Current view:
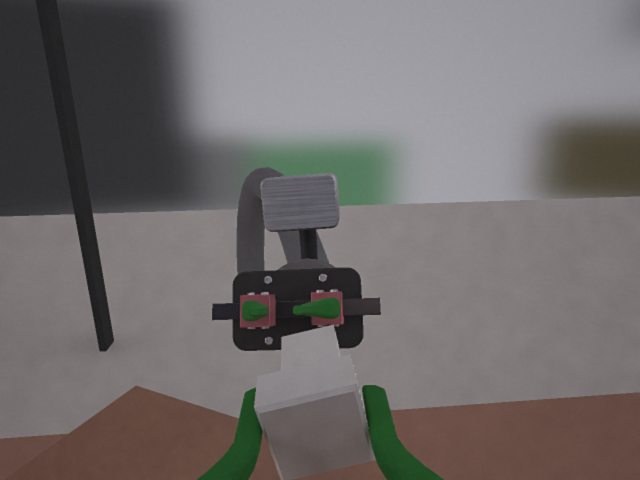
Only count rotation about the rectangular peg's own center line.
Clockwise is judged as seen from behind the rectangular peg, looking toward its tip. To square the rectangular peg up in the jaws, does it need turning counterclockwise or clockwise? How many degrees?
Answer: 13° clockwise
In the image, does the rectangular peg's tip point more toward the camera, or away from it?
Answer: Away
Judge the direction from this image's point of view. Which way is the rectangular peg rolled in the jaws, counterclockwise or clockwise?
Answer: Counterclockwise
